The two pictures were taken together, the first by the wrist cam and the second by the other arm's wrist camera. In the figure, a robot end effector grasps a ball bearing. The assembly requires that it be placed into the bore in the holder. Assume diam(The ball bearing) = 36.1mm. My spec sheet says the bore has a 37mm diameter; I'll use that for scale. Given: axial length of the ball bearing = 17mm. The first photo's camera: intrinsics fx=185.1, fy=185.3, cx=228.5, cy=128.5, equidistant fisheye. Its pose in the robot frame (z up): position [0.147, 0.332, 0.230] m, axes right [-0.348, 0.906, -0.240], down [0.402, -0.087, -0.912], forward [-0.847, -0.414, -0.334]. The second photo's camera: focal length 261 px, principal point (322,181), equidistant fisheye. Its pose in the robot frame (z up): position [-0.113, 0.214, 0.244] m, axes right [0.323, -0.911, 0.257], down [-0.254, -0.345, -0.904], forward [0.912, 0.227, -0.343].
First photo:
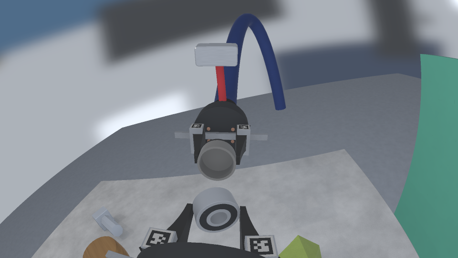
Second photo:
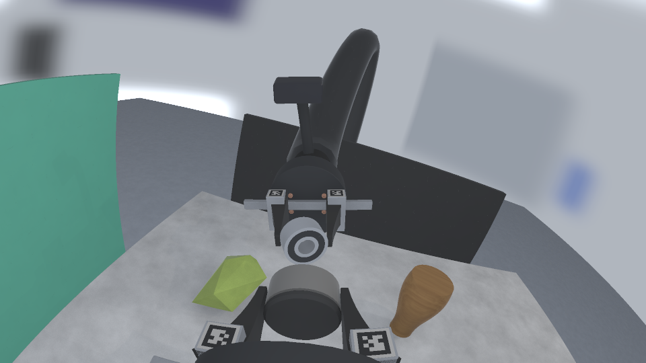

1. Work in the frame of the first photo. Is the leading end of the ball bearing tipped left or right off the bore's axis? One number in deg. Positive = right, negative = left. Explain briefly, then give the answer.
Leading end at (213,204)
10 mm back along its center line: (216,211)
If it were straight, that would be at (212,211)
The difference has a component of 4.2 px right
At about 1.25 px/mm, that's 4.2 / 1.25 = 3.4 mm
Its rear end leans asin(3.4 / 10) = 20° that way, so its leading end points left
So: -20
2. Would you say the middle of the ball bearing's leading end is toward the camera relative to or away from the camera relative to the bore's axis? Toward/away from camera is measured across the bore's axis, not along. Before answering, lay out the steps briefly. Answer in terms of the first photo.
The first photo: leading end at (213,204), bore at (216,164)
The second photo: leading end at (306,247), bore at (304,289)
Let g be the gap along the axis, d the offset away from the first photo's camera, and s the offset to the right in the first photo
s ≈ 3.0 mm
In the first photo it looks 33.9 mm out along the axis: 0.49 g + 0.87 d - 0.01 s = 33.9
In the second photo it looks 33.8 mm out along the axis: 0.73 g - 0.66 d - 0.16 s = 33.8
Solving: g = 54.5 mm, d = 8.3 mm
So: away
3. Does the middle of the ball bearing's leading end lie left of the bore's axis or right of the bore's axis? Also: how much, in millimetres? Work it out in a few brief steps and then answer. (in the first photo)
Leading end at (213,204), bore at (216,164)
Gap along the axis ≈ 54.2 mm
Pushed straight in, it lands at (218,171)
Its miss has a component of 2.8 px right
Scale that way ≈ 0.92 px/mm
Offset = 2.8 / 0.92 = 3.0 mm
So: right, 3.0 mm
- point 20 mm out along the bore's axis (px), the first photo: (214,174)
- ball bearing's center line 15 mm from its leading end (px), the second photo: (301,237)
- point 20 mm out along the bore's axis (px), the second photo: (306,268)
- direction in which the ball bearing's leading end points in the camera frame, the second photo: [0.33, 0.35, -0.88]
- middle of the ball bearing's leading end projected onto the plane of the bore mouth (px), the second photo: (302,299)
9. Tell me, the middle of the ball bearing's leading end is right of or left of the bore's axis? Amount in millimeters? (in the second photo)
left, 0.9 mm
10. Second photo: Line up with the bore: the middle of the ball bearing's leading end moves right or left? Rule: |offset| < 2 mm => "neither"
neither
